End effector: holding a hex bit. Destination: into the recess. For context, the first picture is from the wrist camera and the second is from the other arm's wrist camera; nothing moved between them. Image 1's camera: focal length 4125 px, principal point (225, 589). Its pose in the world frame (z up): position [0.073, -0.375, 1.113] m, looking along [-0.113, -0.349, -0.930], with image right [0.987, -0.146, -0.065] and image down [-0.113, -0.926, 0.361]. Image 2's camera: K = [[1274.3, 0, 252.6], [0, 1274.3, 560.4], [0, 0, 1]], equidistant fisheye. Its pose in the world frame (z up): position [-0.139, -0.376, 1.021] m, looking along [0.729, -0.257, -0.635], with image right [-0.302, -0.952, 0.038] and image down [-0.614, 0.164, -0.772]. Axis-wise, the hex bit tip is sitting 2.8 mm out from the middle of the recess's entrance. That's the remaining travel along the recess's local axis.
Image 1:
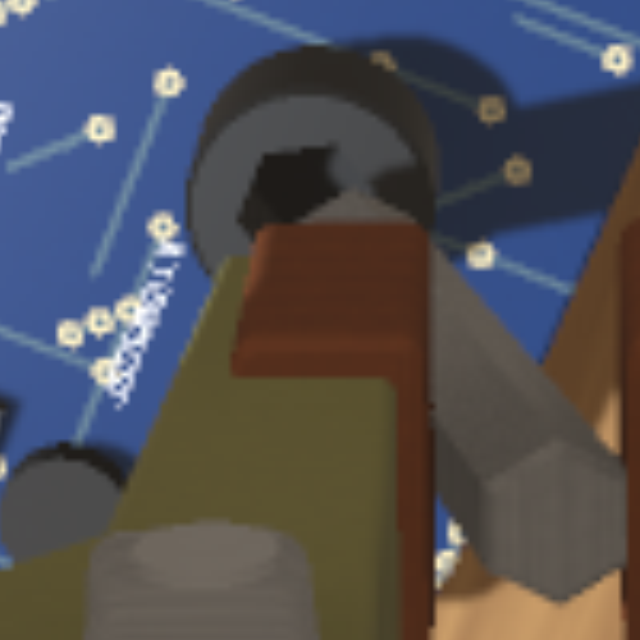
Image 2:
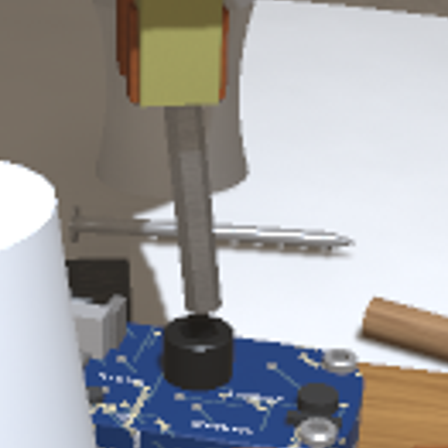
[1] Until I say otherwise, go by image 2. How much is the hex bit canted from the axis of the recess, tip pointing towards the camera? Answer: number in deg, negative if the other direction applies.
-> 10
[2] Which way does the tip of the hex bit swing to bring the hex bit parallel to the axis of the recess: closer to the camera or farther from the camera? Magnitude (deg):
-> 10° farther
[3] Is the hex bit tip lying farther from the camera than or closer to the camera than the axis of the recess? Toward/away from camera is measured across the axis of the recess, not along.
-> Farther
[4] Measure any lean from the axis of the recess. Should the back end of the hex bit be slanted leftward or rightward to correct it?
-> It should be slanted rightward.
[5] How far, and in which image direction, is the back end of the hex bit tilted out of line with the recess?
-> 7° to the left
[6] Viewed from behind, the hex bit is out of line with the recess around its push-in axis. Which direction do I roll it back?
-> Clockwise
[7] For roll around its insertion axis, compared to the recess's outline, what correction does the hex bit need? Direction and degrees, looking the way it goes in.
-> Clockwise 23°
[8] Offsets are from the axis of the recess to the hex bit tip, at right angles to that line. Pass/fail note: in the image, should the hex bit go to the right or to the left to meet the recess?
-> To the left
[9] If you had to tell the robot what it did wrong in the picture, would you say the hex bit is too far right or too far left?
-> I'd say it's too far right.
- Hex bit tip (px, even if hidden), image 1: (353, 250)
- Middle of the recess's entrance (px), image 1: (309, 210)
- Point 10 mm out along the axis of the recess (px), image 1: (299, 267)
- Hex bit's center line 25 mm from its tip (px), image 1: (434, 357)
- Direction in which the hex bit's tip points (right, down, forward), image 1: [-0.12, -0.27, 0.96]
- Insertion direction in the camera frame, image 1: [0.07, -0.36, 0.93]
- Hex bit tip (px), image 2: (204, 309)
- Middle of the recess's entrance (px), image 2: (198, 330)
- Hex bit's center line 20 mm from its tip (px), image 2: (192, 203)
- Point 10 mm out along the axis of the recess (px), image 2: (199, 281)
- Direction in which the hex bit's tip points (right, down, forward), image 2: [0.08, 0.86, 0.50]
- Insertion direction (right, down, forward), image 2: [-0.04, 0.77, 0.63]
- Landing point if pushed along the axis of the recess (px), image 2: (203, 323)
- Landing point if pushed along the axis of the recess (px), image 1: (355, 235)
